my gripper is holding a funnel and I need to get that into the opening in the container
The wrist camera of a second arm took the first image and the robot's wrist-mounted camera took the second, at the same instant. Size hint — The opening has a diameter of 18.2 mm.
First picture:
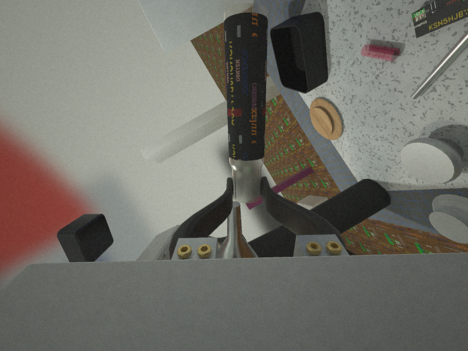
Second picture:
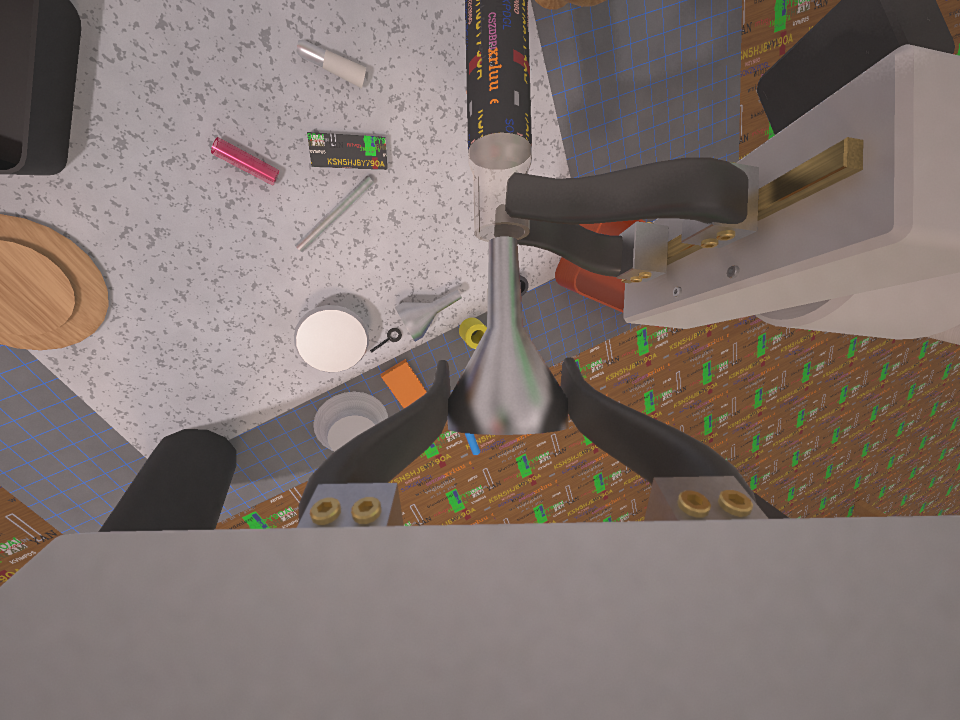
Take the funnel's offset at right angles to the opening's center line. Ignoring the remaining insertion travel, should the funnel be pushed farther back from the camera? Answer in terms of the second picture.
Yes.
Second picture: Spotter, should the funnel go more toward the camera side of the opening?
No
